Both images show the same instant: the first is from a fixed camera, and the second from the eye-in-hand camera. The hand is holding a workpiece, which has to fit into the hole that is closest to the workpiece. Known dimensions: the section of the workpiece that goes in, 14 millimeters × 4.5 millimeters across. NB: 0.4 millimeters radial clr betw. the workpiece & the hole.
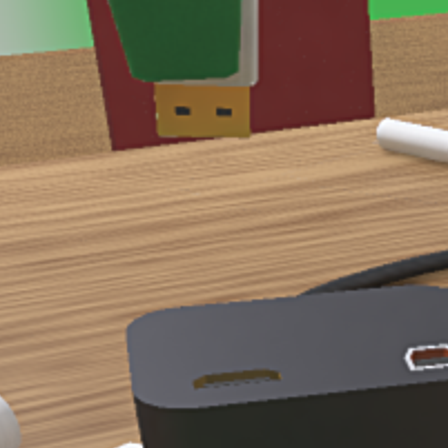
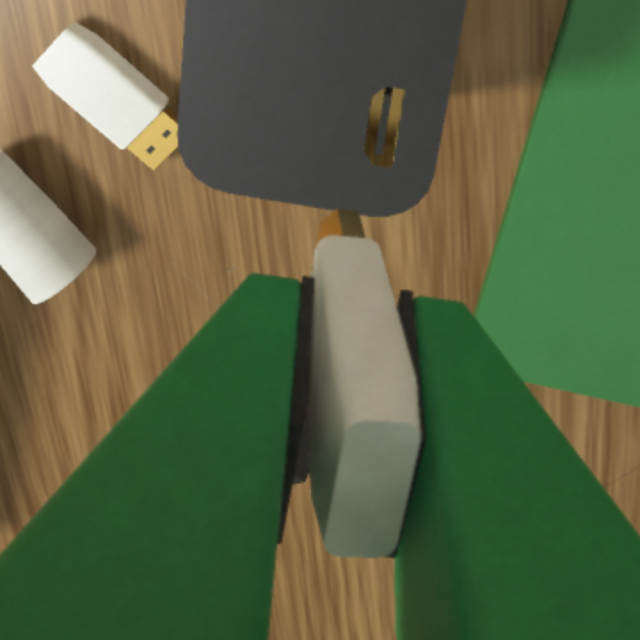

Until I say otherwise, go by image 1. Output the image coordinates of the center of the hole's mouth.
(236, 377)
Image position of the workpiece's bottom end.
(203, 131)
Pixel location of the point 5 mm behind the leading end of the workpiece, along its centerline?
(202, 100)
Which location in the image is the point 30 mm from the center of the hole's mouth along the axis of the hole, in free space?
(213, 204)
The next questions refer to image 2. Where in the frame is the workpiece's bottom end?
(331, 258)
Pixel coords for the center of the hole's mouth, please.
(382, 127)
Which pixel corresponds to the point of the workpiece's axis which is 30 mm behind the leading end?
(360, 425)
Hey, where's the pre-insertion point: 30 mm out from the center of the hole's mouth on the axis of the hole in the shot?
(369, 220)
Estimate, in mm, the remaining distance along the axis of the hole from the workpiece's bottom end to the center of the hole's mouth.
40.4 mm
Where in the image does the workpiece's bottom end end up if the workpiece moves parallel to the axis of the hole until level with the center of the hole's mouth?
(359, 123)
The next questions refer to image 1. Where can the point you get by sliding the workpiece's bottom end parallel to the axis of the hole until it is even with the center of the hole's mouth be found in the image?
(234, 368)
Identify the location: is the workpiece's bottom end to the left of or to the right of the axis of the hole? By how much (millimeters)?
left, 0.1 mm
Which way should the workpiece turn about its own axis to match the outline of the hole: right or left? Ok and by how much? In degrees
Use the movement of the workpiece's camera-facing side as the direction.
right, 2 degrees
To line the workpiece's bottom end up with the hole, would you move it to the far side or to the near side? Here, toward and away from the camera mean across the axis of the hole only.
near side
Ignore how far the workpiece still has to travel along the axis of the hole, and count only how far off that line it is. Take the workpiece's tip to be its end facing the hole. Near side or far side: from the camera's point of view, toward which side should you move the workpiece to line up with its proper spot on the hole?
Near side
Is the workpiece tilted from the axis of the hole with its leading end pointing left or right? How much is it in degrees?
left, 5 degrees
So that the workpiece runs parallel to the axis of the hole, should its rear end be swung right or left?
left
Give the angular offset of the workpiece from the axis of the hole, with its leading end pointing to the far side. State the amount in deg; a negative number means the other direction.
11
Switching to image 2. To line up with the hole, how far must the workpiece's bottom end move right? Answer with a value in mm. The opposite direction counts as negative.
4.0
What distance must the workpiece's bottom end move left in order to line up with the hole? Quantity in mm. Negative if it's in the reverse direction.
-4.0
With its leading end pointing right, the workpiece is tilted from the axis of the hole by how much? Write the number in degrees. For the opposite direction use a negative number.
-11
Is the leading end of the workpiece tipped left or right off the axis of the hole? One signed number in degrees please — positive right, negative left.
-11
